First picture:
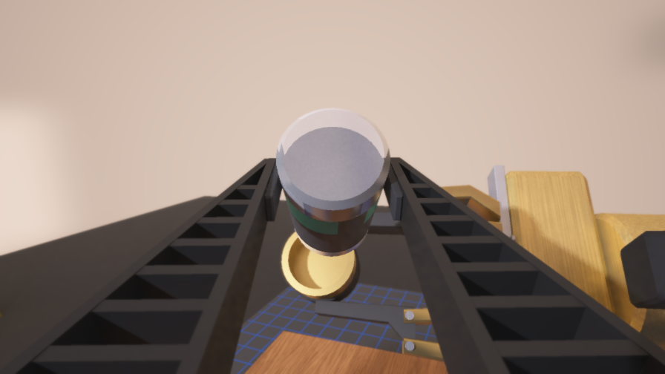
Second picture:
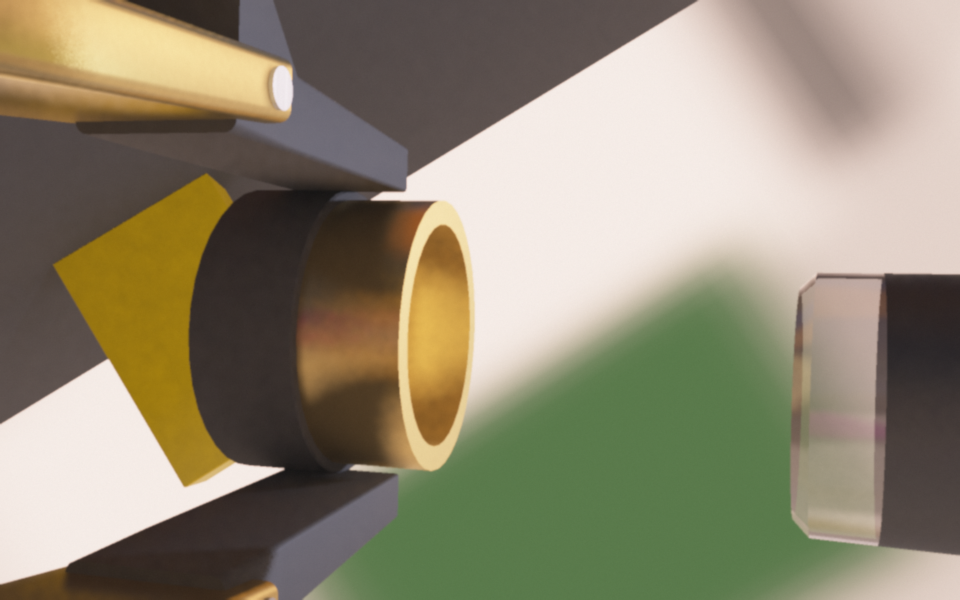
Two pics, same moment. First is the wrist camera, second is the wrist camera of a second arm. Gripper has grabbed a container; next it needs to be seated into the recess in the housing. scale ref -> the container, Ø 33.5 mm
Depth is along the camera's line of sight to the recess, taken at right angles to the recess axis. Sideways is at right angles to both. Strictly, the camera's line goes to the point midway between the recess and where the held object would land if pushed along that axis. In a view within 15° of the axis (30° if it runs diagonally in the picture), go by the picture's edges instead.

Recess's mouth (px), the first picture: (317, 257)
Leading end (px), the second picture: (797, 402)
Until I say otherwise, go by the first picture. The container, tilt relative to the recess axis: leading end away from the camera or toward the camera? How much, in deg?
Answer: Away, 5 degrees
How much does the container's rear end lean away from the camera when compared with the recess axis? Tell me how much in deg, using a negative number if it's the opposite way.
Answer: -5
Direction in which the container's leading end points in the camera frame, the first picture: [0.00, 0.39, 0.92]
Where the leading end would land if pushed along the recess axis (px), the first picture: (343, 248)
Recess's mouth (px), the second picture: (442, 334)
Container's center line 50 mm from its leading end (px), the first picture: (332, 174)
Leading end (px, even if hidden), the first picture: (331, 220)
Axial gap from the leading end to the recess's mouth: 52.0 mm
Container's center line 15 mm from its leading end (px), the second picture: (926, 410)
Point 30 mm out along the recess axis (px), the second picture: (634, 343)
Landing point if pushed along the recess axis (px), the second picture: (412, 381)
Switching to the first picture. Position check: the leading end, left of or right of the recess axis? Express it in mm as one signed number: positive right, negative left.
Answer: 15.4
